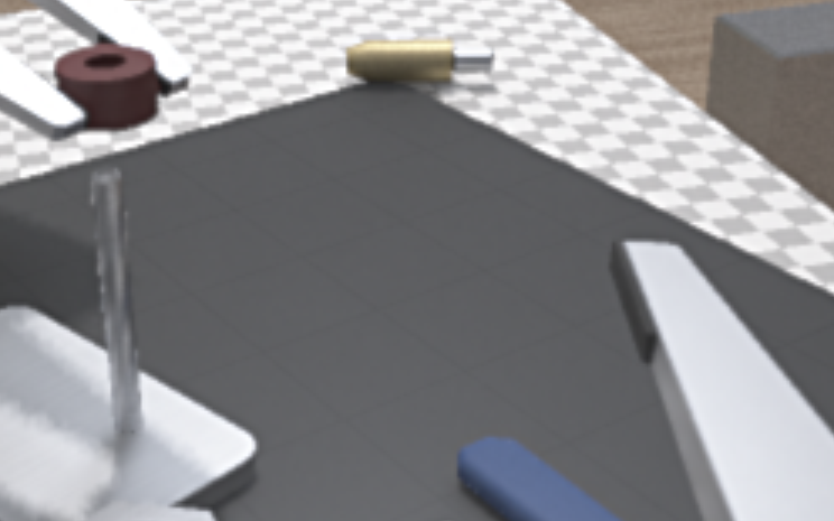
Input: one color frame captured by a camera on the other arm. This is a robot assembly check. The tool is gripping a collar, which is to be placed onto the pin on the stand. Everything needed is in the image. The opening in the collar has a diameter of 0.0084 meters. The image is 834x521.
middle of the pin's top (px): (105, 171)
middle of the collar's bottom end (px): (109, 113)
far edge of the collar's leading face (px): (107, 94)
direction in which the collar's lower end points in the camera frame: [0.05, 0.90, 0.43]
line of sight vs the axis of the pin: 65°
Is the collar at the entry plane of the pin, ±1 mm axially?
no
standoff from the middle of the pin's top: 10.7 mm
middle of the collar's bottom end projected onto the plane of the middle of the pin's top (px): (114, 162)
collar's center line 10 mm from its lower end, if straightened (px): (105, 65)
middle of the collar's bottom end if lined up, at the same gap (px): (101, 121)
